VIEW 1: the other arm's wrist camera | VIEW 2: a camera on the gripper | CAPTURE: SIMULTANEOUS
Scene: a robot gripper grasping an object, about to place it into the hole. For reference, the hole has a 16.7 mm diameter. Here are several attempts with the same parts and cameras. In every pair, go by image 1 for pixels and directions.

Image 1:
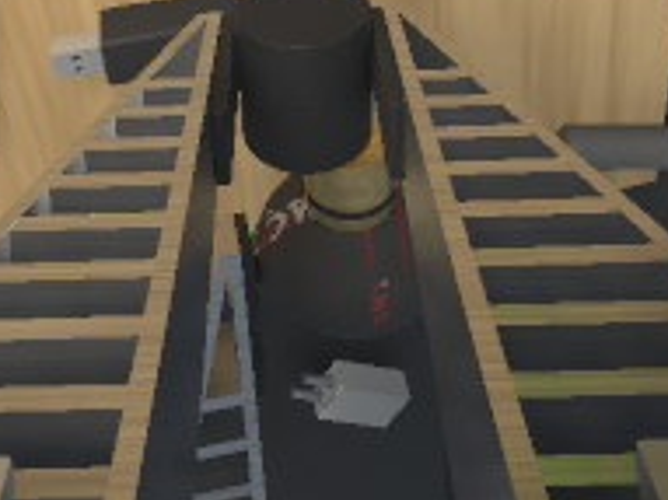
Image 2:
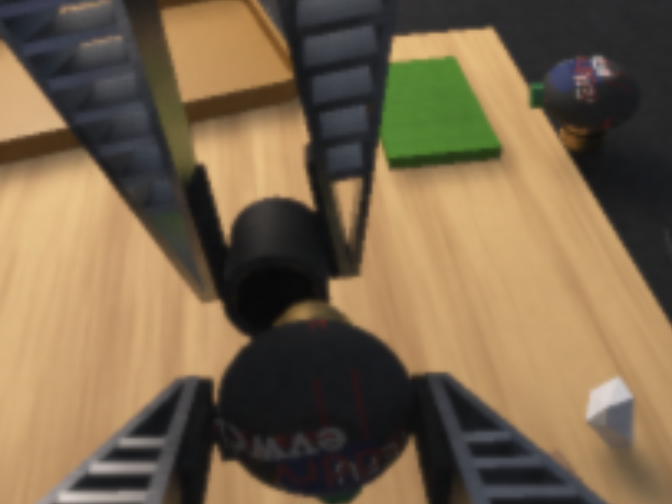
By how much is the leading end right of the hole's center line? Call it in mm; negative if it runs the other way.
+7.0
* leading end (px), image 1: (348, 141)

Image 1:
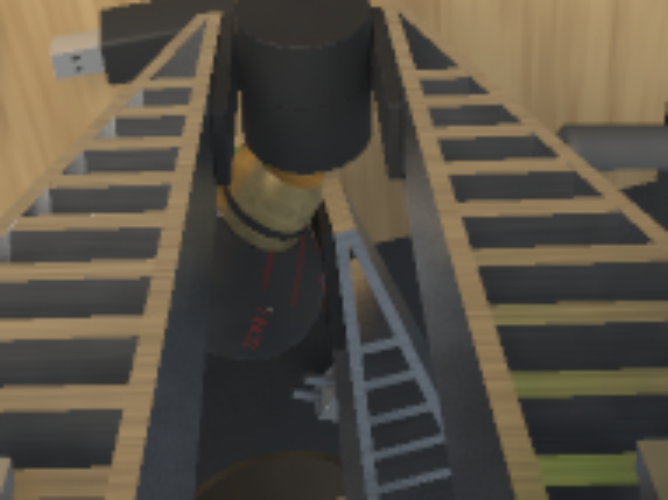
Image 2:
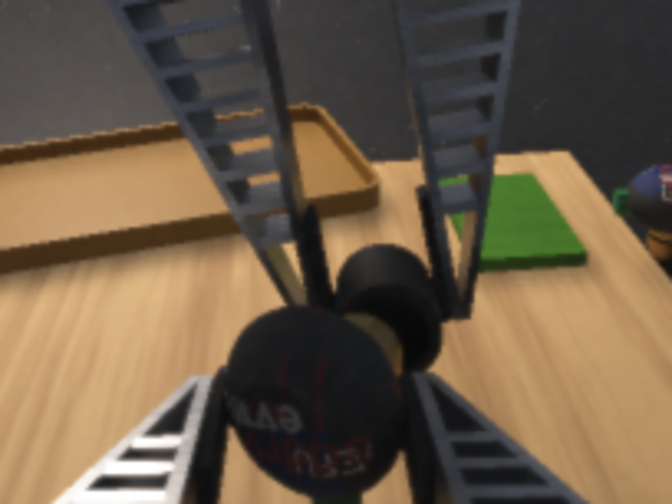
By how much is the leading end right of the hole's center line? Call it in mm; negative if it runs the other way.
-3.4
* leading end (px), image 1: (288, 158)

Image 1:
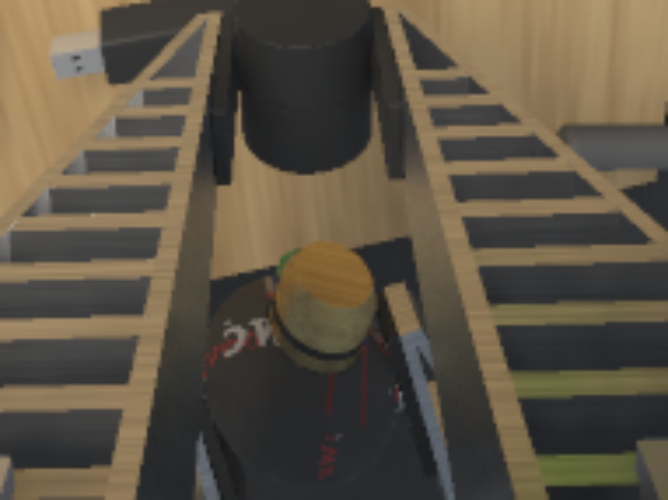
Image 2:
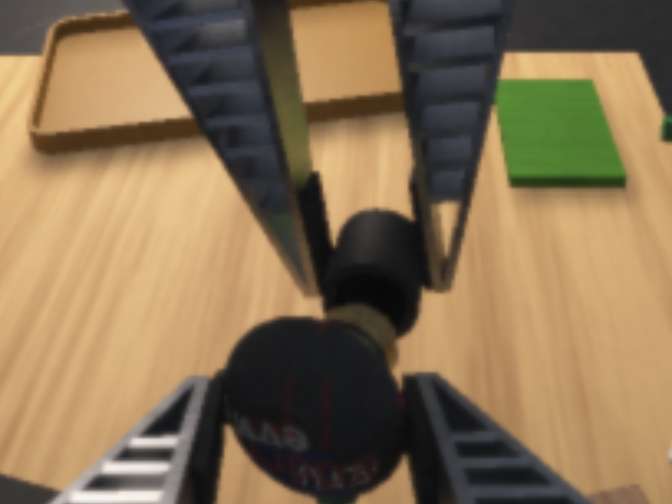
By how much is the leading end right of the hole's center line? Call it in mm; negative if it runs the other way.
+3.6
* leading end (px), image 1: (334, 273)

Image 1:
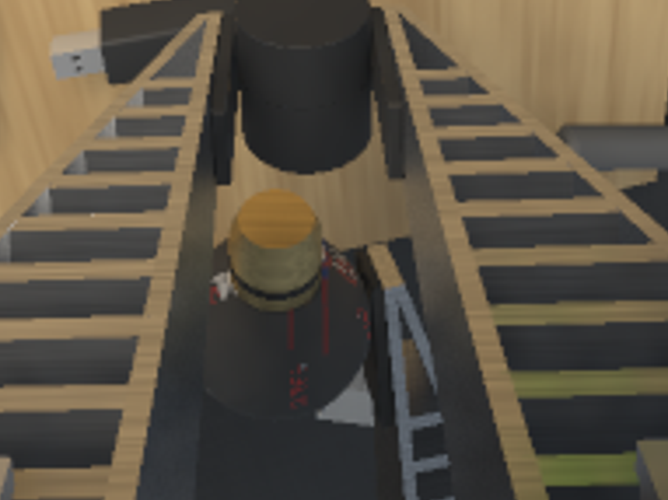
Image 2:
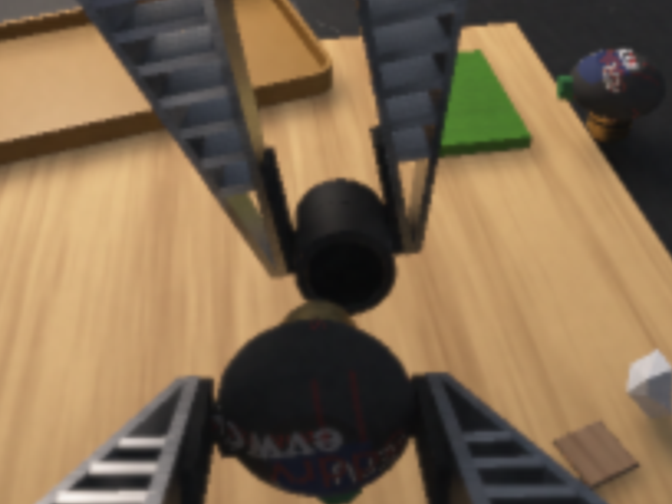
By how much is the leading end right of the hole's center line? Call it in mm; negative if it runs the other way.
-6.2
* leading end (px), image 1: (276, 218)
